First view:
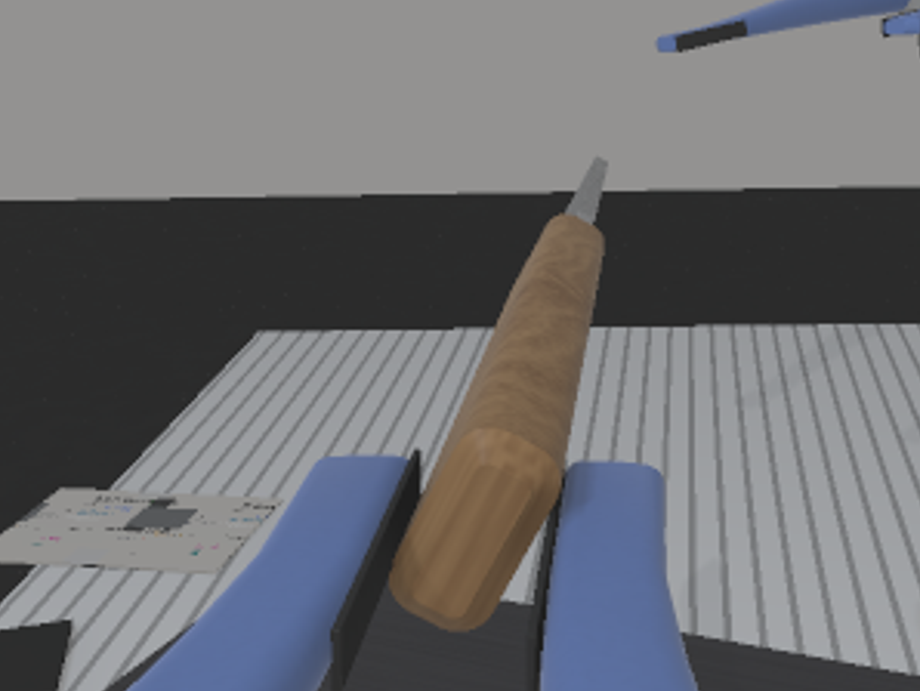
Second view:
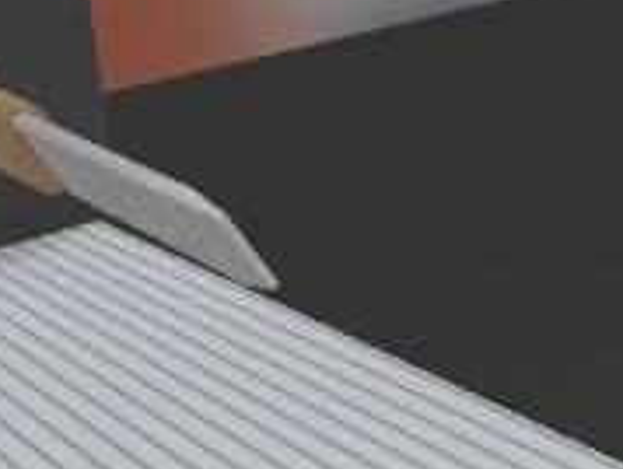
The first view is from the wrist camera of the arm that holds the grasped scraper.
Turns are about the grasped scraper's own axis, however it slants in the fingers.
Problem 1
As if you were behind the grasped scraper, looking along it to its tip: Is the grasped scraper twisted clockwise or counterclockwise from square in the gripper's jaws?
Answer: Clockwise
